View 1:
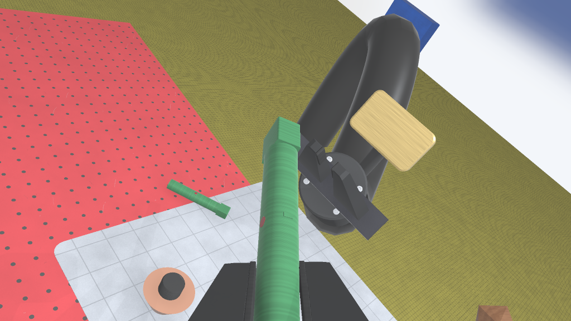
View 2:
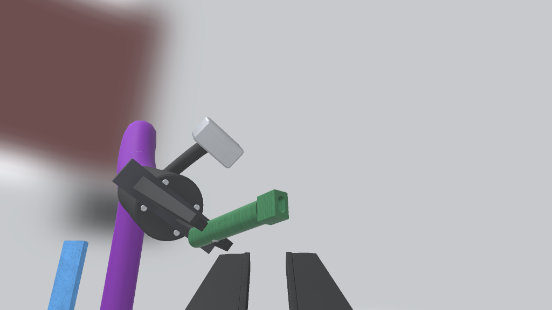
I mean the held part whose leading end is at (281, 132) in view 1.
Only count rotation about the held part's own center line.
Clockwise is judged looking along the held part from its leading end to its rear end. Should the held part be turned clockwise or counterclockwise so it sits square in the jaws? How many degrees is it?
Clockwise, 27°

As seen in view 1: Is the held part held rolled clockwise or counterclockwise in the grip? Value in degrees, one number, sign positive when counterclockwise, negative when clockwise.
-27

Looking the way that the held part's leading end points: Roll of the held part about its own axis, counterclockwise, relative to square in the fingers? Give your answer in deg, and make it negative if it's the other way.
-27
